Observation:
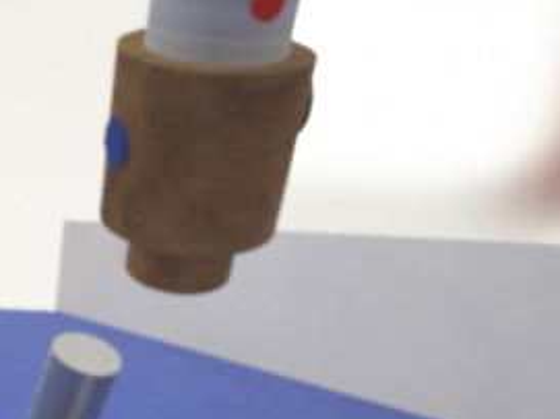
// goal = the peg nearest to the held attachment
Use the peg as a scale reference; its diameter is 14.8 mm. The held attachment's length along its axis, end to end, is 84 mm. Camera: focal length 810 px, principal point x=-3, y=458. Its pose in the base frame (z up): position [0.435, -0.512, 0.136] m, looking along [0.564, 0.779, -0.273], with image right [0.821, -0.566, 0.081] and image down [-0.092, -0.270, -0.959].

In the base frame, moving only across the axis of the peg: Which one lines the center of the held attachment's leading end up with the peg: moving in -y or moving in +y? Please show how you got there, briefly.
Move right ≈ -10.5 mm, along [0.68, -0.69, -0.25]
Move away from the camera ≈ -5.1 mm, along [0.73, 0.58, 0.36]
y: -10.5 × -0.69 + -5.1 × 0.58 = 4.3 mm
Answer: +y
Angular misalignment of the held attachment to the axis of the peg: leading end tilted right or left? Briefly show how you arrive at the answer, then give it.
Leading end at x=176, y=270
30 mm back along its center line: x=205, y=108
If it were straight, that would be at x=243, y=114
The difference has a component of 37.8 px left
At about 5.96 px/mm, that's 37.8 / 5.96 = 6.3 mm
Its back end leans asin(6.3 / 30) = 12° that way, so its leading end points right
Answer: Right
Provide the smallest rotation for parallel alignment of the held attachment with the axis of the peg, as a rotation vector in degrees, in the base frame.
[7, 9, 5]
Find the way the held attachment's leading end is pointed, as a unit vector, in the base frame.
[0.27, 0.30, -0.91]
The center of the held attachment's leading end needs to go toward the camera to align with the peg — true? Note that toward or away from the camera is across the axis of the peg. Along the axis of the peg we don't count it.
Yes
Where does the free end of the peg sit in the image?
x=87, y=353
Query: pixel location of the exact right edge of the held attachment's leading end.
x=229, y=279
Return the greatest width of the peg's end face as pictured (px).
72 px
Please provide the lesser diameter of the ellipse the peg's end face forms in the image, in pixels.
37 px
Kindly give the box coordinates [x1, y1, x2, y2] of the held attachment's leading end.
[124, 248, 229, 295]
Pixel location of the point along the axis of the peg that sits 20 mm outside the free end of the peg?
x=118, y=267
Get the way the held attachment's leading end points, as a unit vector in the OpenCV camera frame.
[-0.02, 0.77, 0.64]
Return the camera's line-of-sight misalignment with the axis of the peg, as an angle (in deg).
59°
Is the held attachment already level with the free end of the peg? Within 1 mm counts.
No
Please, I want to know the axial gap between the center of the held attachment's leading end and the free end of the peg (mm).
21.2 mm
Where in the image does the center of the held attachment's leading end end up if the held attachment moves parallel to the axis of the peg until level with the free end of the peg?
x=139, y=359
